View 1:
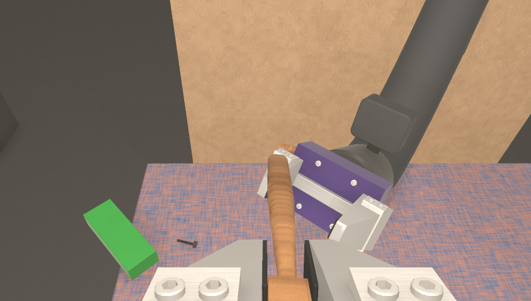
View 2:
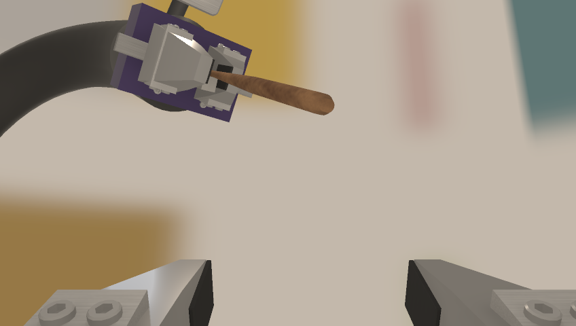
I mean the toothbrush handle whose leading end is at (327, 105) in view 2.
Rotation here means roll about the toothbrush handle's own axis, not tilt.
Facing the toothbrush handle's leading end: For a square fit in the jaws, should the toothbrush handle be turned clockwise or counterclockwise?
clockwise

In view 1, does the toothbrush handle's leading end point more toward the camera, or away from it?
away

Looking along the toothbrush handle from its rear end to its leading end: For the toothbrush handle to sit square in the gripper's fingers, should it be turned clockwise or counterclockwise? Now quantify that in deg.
counterclockwise, 5°
